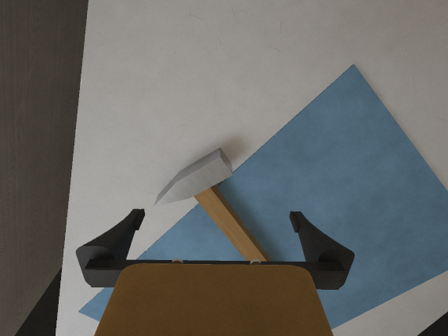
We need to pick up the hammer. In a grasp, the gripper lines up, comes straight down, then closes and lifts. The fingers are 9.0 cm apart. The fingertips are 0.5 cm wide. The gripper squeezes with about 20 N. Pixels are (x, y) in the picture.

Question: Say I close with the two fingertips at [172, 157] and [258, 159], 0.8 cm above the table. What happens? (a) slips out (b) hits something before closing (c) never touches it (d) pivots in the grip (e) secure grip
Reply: a
